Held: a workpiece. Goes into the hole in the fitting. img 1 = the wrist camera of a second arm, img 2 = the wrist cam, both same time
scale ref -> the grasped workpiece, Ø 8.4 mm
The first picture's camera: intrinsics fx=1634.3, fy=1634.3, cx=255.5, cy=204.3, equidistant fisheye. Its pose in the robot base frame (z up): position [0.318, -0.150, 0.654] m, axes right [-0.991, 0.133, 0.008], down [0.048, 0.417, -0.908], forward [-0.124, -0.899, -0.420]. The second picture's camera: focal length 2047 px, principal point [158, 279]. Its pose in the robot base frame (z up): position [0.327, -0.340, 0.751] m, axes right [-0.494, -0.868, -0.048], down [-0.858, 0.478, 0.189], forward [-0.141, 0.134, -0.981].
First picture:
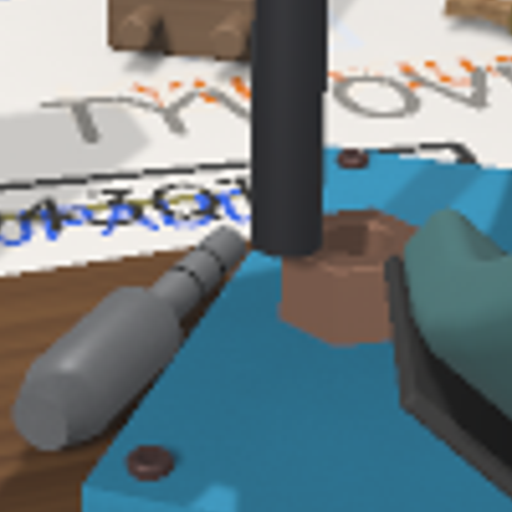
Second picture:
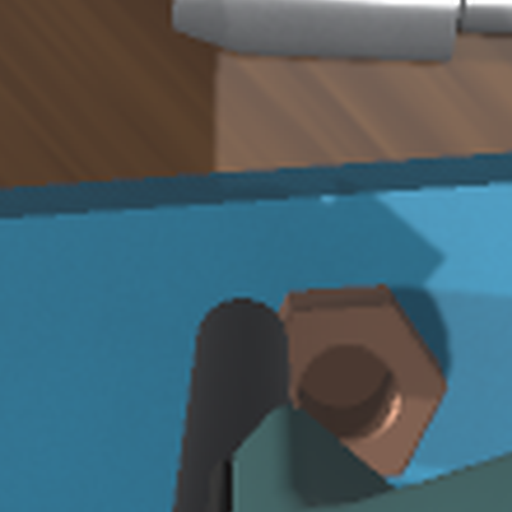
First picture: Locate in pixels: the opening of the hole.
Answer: [356, 237]
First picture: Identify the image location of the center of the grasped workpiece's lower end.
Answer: [286, 242]
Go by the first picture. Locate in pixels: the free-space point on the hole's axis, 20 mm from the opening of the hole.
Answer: [362, 82]
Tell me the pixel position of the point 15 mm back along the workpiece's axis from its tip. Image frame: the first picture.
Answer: [288, 123]
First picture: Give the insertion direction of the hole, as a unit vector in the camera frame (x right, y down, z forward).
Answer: [-0.01, 0.91, 0.42]
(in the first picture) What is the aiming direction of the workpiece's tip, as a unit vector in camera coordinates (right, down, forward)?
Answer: [-0.01, 0.91, 0.42]
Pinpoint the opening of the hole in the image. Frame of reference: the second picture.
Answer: [346, 395]
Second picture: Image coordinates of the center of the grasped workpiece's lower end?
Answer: [241, 343]
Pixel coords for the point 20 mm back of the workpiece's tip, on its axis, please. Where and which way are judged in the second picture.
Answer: [240, 397]
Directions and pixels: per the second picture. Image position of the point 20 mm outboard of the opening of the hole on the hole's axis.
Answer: [357, 454]
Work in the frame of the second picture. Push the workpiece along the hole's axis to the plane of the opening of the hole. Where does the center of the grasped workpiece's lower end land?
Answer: [242, 337]
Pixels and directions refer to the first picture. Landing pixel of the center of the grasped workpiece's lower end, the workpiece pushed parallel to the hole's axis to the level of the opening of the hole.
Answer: [286, 262]
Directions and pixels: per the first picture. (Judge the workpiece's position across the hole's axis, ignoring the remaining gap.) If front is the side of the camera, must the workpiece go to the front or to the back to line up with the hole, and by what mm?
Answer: To the back, 7.4 mm.
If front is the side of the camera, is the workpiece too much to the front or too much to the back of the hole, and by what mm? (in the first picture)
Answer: Too much to the front, 7.4 mm.
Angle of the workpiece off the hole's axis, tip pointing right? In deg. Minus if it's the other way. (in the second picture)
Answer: 0
